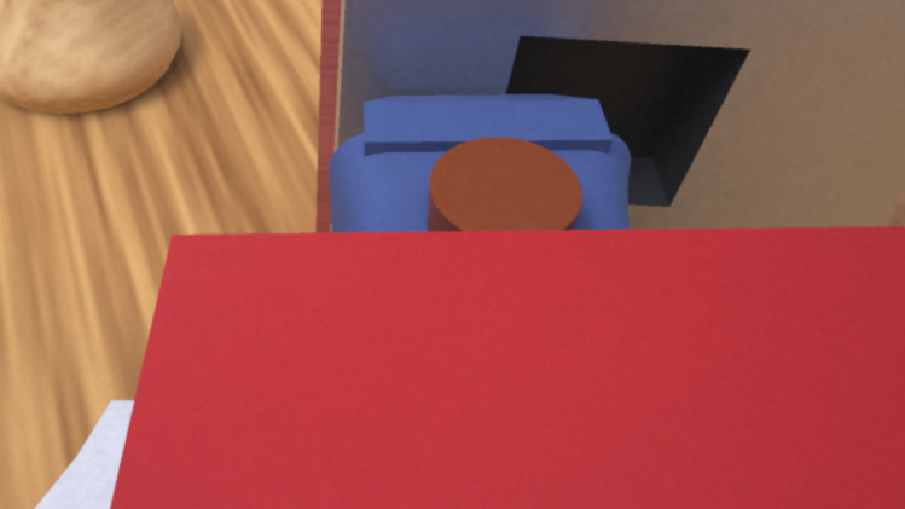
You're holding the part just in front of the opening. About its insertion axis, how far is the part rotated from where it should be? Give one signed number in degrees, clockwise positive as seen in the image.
-3.9°

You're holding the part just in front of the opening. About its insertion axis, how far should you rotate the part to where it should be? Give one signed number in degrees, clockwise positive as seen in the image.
+3.9°

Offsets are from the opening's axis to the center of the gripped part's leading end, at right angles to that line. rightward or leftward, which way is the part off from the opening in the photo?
leftward

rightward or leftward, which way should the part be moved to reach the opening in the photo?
rightward

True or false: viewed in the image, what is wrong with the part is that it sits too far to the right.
False
